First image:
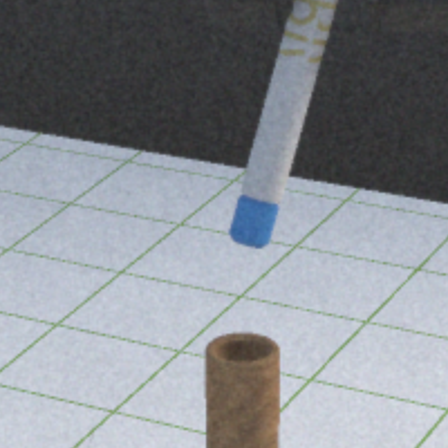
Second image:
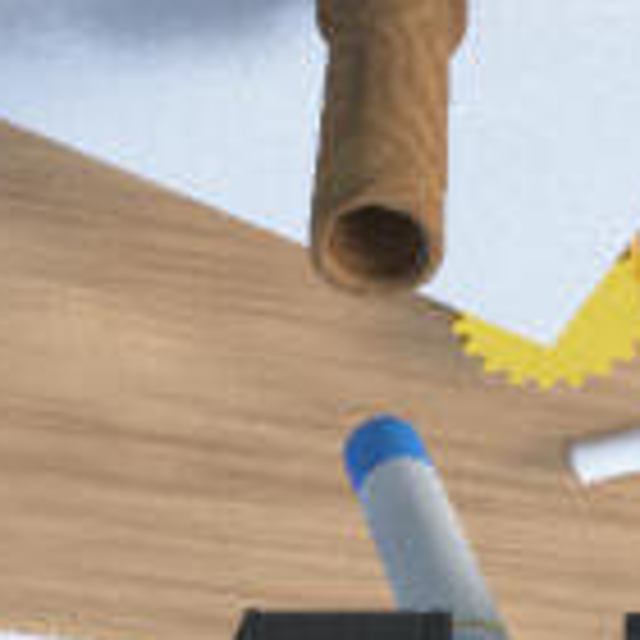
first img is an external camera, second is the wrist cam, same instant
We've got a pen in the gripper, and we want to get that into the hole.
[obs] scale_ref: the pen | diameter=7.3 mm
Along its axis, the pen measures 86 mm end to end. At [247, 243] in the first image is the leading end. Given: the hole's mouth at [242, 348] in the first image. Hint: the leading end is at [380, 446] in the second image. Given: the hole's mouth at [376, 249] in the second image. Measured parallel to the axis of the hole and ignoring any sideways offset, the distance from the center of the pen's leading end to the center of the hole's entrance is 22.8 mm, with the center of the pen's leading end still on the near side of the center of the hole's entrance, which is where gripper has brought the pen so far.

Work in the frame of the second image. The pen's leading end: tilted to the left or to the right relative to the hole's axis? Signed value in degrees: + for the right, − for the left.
-13
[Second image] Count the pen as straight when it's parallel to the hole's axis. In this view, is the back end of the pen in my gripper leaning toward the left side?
No
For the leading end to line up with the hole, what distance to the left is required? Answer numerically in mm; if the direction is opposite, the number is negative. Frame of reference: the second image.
1.5
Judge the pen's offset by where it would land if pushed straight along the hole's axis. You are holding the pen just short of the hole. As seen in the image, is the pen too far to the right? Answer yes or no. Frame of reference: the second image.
Yes
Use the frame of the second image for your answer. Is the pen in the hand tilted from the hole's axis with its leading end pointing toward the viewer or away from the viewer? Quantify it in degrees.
16 degrees away
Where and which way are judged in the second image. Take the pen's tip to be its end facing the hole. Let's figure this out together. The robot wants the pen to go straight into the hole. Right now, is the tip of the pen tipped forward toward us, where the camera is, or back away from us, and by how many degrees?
Back away from us, 16 degrees.
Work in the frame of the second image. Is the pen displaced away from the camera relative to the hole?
Yes
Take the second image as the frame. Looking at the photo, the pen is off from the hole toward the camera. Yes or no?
No
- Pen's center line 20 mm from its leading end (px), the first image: [278, 134]
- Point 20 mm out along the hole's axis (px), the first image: [242, 247]
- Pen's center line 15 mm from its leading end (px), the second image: [415, 531]
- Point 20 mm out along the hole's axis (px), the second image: [367, 388]
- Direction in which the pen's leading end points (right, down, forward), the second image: [-0.26, -0.51, 0.82]
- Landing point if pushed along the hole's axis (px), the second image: [389, 285]
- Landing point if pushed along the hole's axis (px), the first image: [247, 359]
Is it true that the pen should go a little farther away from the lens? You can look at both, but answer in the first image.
Yes
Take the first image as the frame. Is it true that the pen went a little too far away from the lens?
No
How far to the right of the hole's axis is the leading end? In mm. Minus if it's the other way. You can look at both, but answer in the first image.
0.8
